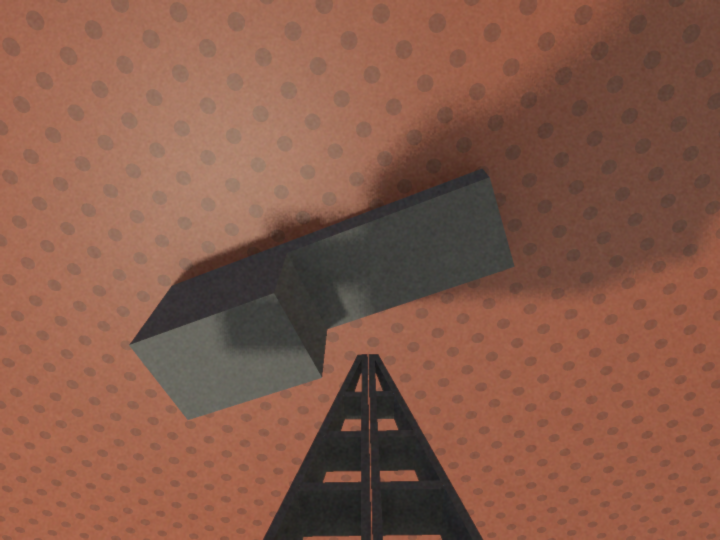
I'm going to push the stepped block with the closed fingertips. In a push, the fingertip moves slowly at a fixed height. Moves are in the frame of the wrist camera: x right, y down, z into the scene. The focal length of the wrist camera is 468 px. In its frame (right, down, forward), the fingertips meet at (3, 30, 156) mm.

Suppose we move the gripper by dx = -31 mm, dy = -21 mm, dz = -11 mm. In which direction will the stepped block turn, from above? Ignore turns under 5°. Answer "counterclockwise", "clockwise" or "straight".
straight

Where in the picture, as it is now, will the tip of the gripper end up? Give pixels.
(268, 300)
